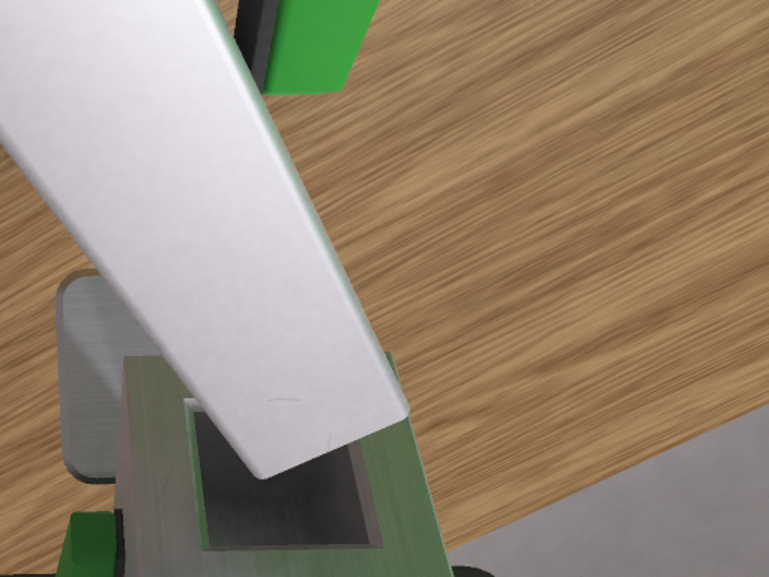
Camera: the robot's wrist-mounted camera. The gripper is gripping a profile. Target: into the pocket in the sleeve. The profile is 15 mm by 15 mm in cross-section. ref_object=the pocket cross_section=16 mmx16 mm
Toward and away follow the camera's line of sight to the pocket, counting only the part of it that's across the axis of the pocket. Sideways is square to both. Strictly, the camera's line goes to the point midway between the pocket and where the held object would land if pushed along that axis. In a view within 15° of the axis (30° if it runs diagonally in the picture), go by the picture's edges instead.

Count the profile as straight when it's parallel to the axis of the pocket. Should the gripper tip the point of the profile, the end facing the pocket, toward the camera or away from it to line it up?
Toward the camera

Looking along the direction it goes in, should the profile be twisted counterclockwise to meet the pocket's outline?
No.

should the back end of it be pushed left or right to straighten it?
right
